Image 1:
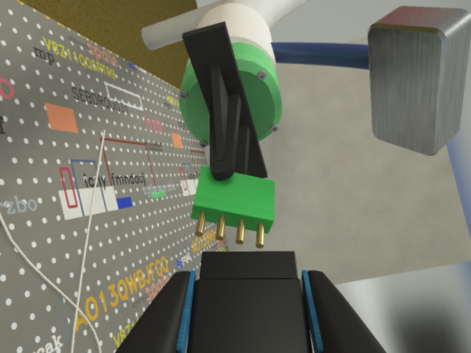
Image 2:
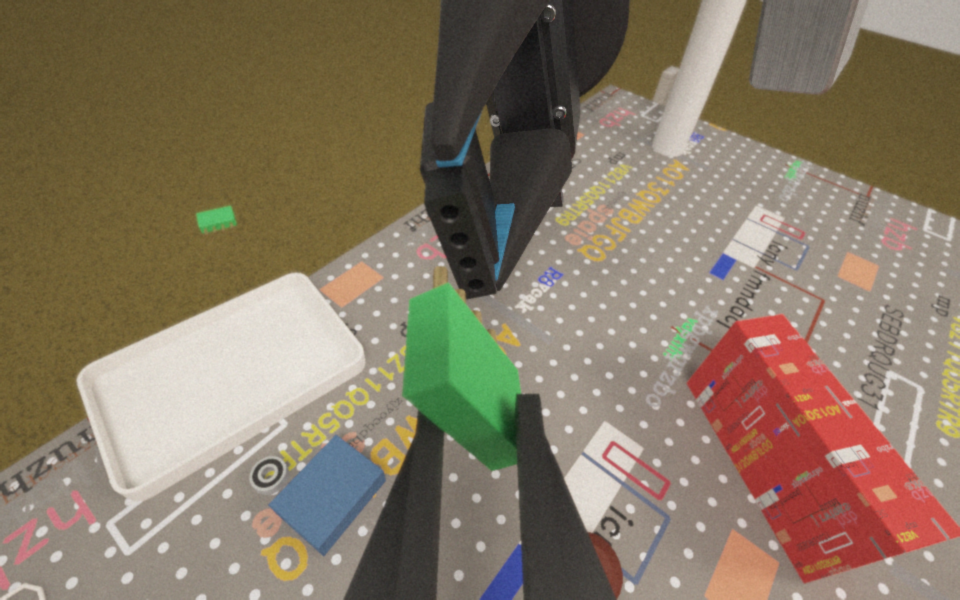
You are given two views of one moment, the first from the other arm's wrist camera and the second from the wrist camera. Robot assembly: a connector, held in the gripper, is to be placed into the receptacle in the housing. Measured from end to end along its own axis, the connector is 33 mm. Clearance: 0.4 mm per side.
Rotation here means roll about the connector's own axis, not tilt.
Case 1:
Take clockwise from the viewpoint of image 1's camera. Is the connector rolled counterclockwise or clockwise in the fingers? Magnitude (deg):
clockwise, 28°

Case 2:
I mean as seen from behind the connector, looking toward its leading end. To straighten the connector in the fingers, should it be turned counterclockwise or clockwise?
clockwise

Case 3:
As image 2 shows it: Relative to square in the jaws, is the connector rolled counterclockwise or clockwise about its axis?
counterclockwise

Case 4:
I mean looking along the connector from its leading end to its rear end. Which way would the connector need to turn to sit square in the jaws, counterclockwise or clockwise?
counterclockwise
